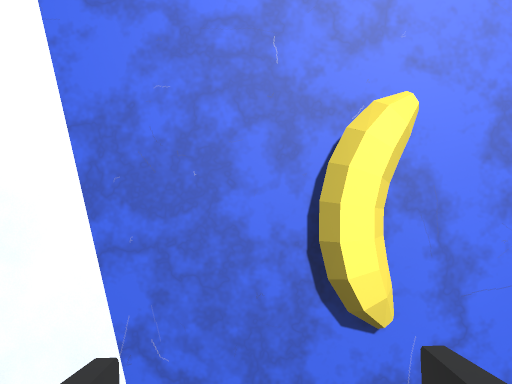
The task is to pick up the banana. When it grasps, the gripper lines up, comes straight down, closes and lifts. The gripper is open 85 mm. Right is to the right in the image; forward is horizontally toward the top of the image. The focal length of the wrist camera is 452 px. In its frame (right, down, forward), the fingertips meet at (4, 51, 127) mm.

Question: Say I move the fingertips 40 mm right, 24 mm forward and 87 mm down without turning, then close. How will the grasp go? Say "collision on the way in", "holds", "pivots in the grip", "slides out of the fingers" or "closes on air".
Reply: holds

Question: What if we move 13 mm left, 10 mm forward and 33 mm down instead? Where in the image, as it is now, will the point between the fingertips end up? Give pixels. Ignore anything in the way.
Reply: (231, 309)

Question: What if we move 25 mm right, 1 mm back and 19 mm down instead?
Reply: (347, 352)
